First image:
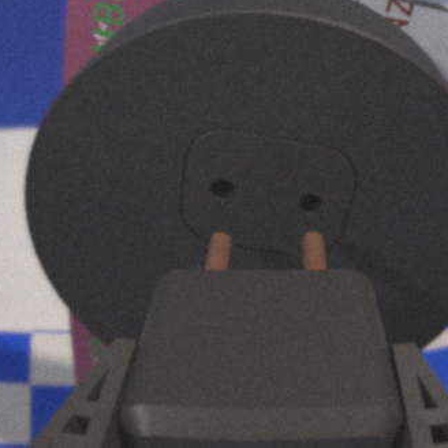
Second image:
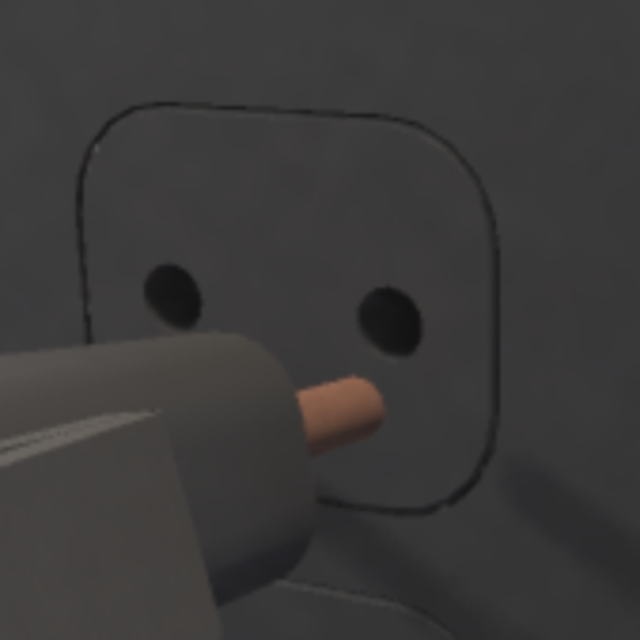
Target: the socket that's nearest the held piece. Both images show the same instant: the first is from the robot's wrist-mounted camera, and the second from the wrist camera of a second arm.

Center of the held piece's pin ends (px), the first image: [266, 239]
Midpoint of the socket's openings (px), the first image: [266, 197]
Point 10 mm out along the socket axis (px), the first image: [265, 225]
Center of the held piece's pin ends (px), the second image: [247, 416]
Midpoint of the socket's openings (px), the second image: [277, 311]
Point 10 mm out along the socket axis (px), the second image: [199, 340]
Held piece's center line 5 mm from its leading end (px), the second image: [207, 428]
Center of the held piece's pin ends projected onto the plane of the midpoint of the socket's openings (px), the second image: [294, 395]
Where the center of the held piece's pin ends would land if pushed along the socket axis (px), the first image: [267, 222]
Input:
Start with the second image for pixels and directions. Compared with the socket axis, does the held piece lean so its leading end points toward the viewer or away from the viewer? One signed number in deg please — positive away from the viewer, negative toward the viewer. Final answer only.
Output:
2
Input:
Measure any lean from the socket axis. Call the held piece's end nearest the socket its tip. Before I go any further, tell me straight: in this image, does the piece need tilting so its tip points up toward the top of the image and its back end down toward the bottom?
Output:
Yes
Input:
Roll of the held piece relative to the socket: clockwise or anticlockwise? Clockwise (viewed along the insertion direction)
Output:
Anticlockwise
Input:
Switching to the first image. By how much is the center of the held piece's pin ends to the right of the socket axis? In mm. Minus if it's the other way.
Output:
0.5
